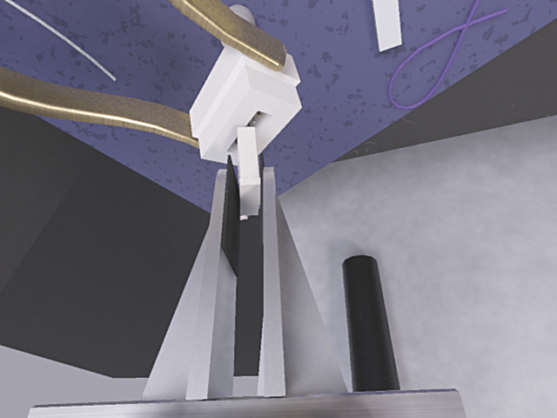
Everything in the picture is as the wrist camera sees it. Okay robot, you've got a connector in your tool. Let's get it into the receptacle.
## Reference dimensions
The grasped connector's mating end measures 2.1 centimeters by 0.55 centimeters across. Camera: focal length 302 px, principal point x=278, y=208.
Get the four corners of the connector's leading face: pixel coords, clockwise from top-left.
x=237, y=126, x=255, y=126, x=252, y=163, x=237, y=163
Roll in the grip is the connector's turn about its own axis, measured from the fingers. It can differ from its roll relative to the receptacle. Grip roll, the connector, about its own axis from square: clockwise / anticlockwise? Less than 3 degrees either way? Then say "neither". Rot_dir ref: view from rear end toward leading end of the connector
Clockwise
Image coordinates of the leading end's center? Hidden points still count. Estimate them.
x=245, y=146
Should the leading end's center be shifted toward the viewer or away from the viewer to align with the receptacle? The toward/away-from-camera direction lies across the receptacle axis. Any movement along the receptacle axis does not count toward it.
Toward
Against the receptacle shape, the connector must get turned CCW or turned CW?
CW
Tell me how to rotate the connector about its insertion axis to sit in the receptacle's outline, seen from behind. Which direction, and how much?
Clockwise, 29.3 degrees
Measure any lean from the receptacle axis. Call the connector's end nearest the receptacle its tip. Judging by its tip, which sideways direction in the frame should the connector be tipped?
Left
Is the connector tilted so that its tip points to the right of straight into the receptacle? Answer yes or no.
yes
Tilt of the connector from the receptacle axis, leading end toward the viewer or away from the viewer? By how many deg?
1.6 degrees toward
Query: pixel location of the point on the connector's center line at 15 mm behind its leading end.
x=248, y=186
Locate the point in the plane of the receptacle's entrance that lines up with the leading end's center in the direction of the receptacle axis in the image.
x=244, y=139
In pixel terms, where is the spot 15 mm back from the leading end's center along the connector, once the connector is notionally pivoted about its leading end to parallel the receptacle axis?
x=253, y=185
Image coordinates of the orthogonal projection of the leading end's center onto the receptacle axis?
x=249, y=141
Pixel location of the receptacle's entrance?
x=248, y=134
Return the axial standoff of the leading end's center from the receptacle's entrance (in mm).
3.0
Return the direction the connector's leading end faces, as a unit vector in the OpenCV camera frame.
[-0.11, -0.92, 0.38]
